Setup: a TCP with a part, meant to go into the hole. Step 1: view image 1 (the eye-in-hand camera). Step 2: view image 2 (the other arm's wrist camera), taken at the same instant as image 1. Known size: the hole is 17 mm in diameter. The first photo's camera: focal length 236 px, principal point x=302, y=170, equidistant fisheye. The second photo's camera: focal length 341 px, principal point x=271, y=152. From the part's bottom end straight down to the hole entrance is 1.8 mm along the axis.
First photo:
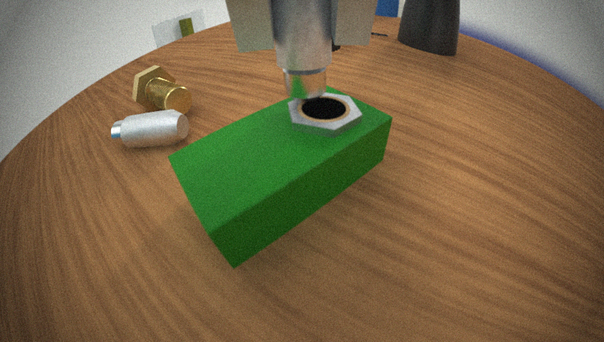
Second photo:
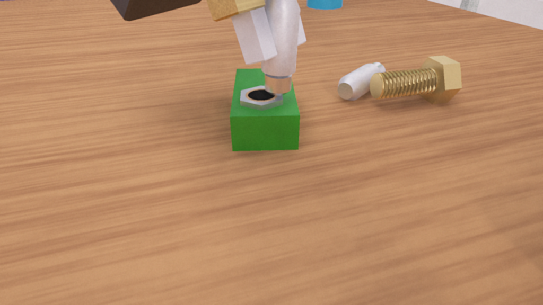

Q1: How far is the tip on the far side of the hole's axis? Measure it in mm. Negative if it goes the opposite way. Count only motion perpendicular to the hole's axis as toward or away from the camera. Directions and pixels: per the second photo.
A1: 0.6
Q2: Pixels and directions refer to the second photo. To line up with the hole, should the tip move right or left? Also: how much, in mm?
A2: Left, 9.8 mm
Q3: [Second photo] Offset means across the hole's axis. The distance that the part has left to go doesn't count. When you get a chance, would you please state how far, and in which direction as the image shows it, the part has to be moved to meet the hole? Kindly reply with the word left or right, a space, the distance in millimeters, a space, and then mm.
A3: left 9.8 mm
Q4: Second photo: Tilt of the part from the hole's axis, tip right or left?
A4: Left
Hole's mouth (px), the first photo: x=323, y=107
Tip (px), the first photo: x=305, y=95
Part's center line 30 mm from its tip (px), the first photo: x=301, y=20
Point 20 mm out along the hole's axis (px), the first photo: x=324, y=57
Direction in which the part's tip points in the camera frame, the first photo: [0.05, 0.73, 0.68]
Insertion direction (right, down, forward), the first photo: [0.04, 0.70, 0.71]
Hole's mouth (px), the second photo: x=261, y=94
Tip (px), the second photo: x=277, y=91
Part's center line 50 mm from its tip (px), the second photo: x=281, y=4
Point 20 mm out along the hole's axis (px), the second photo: x=260, y=63
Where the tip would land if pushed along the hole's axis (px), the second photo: x=277, y=94
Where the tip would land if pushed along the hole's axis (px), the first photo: x=306, y=99
